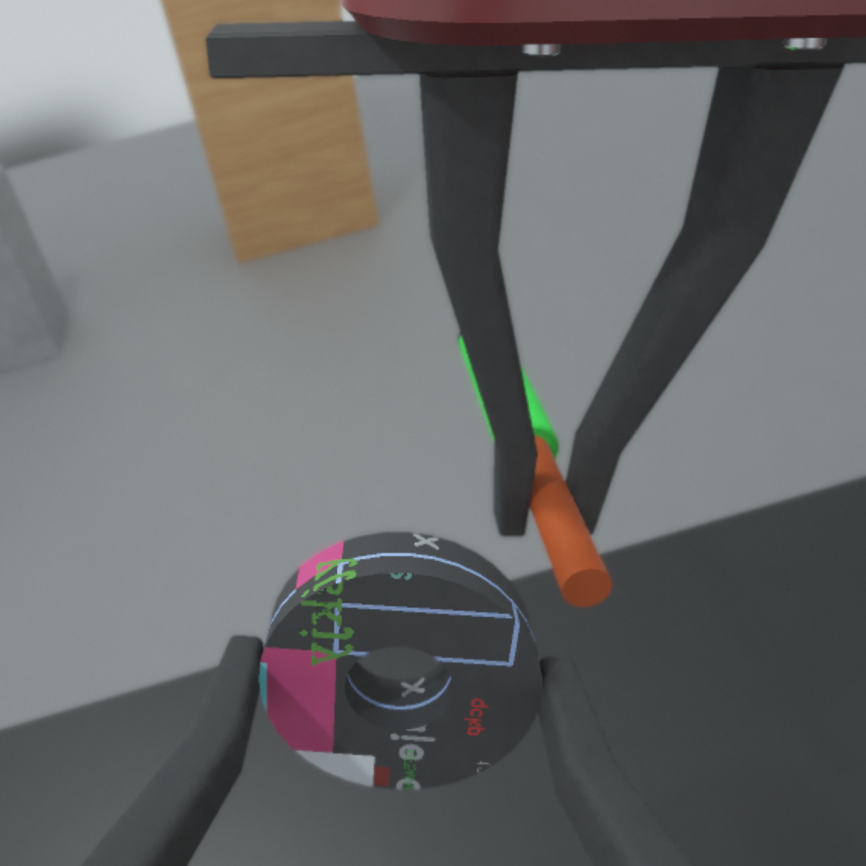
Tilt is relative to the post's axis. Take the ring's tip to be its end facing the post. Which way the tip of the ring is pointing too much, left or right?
It points too much to the right.
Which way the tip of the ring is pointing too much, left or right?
It points too much to the right.
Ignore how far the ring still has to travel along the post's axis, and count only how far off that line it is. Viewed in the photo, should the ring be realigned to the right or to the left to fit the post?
Right
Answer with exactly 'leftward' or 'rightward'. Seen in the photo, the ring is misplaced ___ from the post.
leftward
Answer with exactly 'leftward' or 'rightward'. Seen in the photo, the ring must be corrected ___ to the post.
rightward
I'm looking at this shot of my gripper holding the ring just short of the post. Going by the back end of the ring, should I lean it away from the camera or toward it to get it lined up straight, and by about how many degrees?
Away from the camera, 6°
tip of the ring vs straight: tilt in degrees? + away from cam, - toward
+6°
